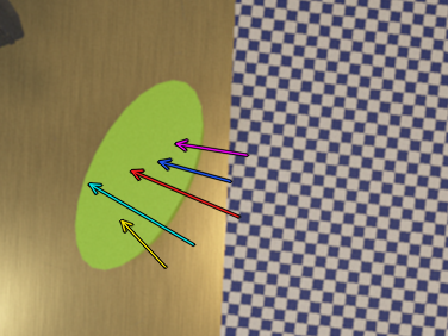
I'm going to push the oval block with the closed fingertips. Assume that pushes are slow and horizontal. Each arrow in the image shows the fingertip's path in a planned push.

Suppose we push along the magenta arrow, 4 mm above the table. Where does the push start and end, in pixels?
From [247, 155] to [176, 143]

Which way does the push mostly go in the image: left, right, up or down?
left

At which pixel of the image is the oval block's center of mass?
[142, 176]

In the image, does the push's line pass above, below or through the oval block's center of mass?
Above it

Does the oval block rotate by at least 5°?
Yes
